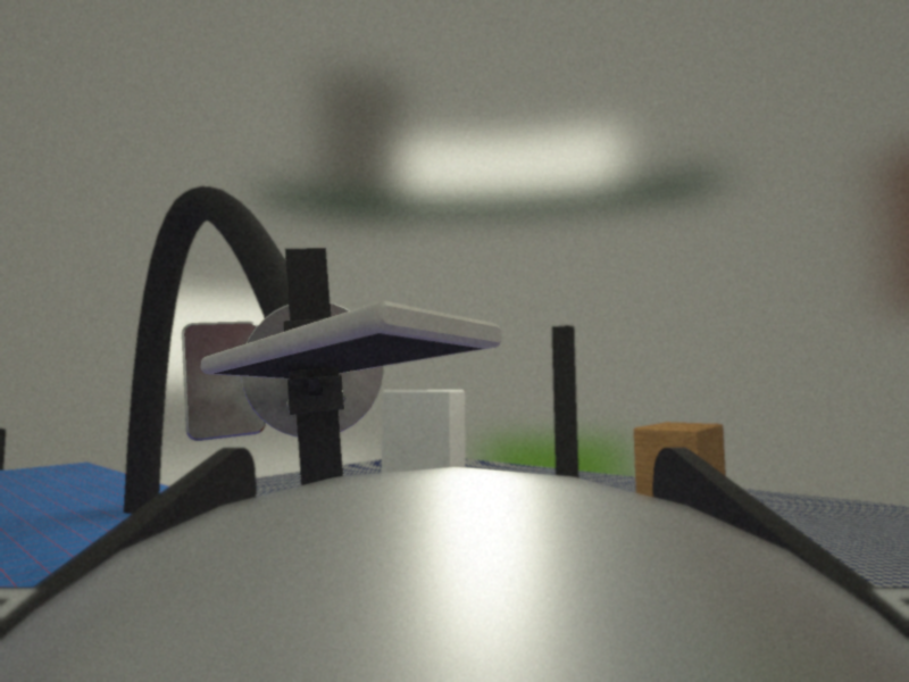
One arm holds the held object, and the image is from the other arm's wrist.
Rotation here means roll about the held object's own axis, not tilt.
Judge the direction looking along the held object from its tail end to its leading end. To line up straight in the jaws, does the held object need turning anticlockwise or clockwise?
Clockwise
